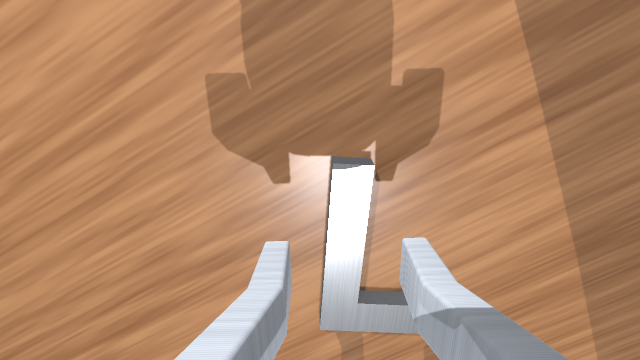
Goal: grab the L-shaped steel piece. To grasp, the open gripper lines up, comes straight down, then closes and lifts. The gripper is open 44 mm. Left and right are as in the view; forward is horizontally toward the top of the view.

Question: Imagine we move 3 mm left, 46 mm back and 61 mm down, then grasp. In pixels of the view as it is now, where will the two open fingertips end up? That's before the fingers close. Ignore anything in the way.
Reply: (294, 270) and (366, 268)

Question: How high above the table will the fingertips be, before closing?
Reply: 3 mm

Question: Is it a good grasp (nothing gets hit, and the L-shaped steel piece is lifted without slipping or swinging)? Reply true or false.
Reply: true

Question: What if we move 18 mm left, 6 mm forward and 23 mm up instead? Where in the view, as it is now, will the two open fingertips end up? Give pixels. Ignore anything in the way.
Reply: (231, 289) and (363, 286)

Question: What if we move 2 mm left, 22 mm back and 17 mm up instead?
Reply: (284, 340) and (402, 337)

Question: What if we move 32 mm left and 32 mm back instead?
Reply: (218, 327) and (320, 324)

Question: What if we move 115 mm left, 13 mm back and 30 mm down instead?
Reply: (61, 252) and (151, 250)

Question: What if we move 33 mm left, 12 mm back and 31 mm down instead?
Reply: (229, 248) and (318, 246)
